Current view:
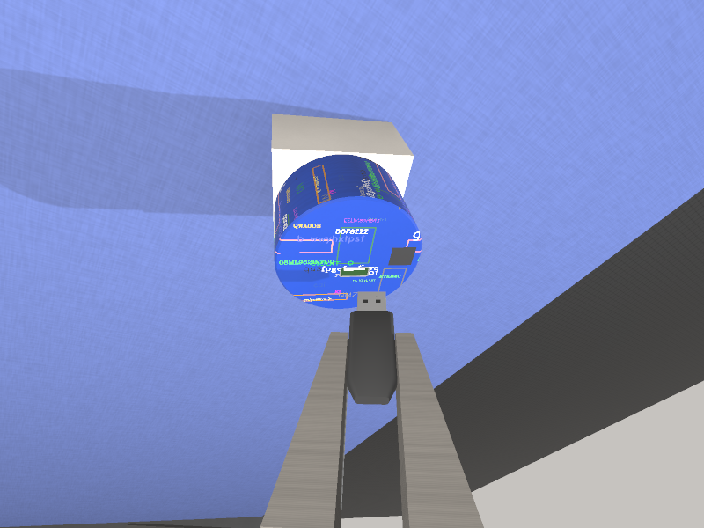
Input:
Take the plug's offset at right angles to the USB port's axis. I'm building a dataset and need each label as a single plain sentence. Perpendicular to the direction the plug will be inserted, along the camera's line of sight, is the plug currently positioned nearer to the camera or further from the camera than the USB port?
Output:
It is positioned further from the camera.

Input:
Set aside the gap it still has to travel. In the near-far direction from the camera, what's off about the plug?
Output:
It's too far from the camera.

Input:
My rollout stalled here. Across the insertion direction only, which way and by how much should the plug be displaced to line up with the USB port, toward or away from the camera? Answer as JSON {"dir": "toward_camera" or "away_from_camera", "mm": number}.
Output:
{"dir": "toward_camera", "mm": 4.7}

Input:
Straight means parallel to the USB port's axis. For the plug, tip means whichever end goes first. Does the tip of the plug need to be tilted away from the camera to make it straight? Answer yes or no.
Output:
no

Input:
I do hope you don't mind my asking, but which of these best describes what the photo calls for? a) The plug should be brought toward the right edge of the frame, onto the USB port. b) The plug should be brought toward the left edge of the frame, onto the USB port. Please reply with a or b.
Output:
b

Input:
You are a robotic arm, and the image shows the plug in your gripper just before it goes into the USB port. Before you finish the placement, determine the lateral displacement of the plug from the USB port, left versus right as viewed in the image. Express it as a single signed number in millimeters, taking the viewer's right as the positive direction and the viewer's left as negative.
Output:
+4.7 mm

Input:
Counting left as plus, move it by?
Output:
4.7 mm

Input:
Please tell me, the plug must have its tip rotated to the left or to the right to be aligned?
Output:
To the left.

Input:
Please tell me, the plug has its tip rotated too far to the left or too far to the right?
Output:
Too far to the right.

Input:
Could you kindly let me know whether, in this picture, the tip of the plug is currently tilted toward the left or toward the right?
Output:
The tip is tilted toward the right.

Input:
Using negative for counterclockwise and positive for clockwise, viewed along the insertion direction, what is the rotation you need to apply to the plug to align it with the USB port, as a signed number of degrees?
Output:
+9.5°

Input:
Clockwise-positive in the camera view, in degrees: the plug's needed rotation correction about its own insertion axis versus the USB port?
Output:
9.5°
